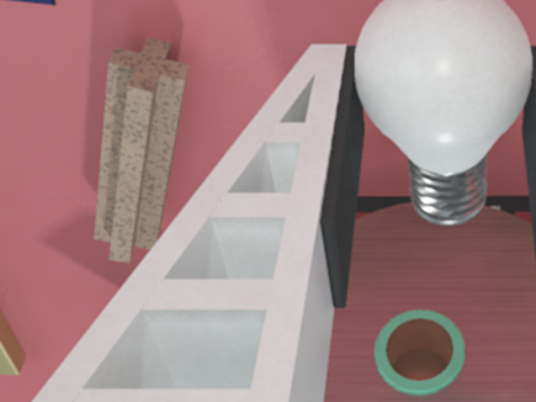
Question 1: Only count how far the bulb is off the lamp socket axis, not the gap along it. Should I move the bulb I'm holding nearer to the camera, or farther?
I should move it nearer.
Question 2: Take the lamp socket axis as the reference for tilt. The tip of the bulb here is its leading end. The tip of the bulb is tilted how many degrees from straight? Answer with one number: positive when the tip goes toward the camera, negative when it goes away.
+2.1°
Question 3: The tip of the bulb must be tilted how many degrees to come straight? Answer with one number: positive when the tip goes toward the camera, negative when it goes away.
-2.1°
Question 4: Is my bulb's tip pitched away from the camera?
No.
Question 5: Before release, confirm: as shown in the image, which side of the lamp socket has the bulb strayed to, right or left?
Right
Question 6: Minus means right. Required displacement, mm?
5.3 mm
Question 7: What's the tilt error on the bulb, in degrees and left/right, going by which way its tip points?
1.7° right
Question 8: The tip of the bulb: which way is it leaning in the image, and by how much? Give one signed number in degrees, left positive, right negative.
-1.7°
